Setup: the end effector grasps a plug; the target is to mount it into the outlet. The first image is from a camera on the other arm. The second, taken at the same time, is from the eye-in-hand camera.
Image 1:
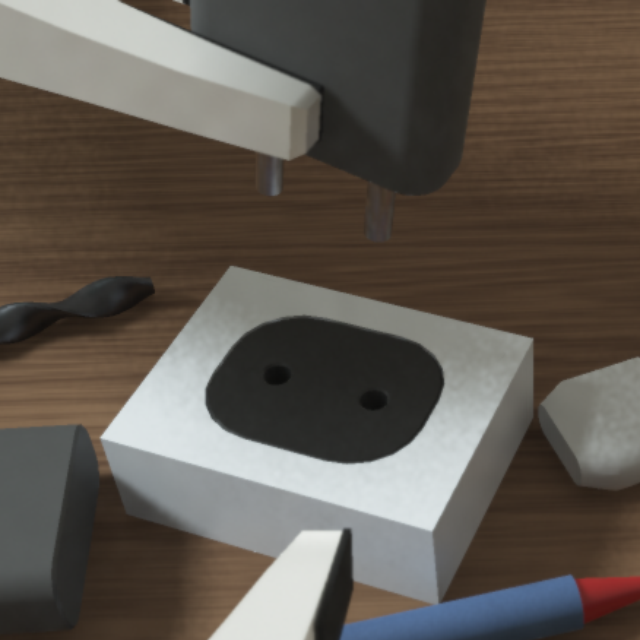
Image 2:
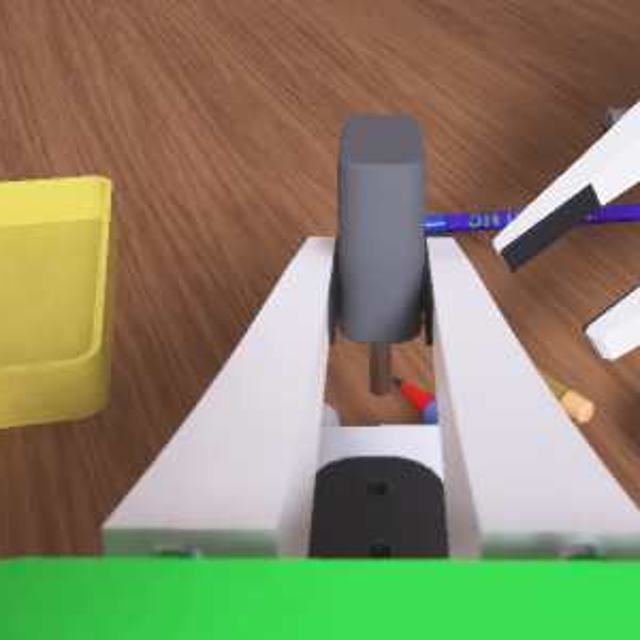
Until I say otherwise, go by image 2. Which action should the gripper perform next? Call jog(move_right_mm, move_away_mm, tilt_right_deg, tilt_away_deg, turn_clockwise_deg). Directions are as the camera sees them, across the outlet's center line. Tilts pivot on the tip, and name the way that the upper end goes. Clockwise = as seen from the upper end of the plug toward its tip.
jog(0.4, -4.6, 1, -10, -3)

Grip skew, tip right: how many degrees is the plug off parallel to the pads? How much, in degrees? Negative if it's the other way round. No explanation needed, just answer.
0
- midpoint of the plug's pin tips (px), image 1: [323, 211]
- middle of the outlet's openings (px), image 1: [324, 386]
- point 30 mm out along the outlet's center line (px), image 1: [303, 252]
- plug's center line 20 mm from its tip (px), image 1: [329, 104]
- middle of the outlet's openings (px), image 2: [378, 517]
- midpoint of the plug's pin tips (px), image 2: [380, 370]
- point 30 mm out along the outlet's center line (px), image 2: [380, 417]
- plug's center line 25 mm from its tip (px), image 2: [381, 260]
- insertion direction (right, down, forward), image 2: [-0.02, 0.85, 0.52]
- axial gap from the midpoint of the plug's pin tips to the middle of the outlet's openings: 39.1 mm
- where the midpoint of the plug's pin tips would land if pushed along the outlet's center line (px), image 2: [376, 502]
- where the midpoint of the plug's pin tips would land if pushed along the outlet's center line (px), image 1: [348, 391]
